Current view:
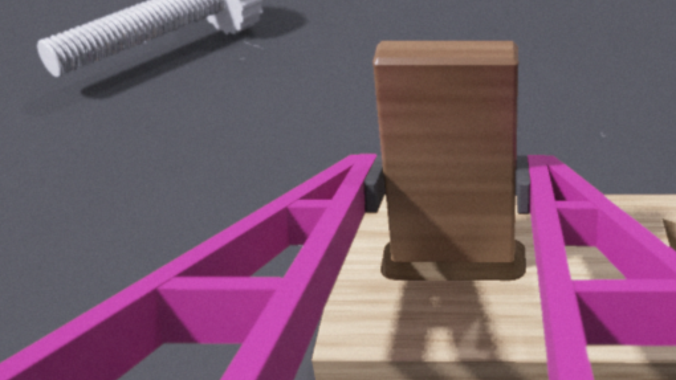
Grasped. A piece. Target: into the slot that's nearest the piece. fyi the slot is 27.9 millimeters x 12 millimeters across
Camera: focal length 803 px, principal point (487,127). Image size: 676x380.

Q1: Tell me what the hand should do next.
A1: It's lined up and straight, so push it straight in.
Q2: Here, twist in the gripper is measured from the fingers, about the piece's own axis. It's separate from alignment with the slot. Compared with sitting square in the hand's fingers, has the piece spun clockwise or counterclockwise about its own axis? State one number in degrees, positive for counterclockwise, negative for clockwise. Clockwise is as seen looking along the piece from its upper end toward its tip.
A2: 0
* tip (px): (453,251)
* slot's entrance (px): (453,258)
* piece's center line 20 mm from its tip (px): (450,168)
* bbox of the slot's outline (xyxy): [378, 237, 526, 281]
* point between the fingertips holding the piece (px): (452,169)
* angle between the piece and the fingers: 71°
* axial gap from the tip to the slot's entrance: 2 mm
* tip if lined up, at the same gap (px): (453,251)
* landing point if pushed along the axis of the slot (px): (453,258)
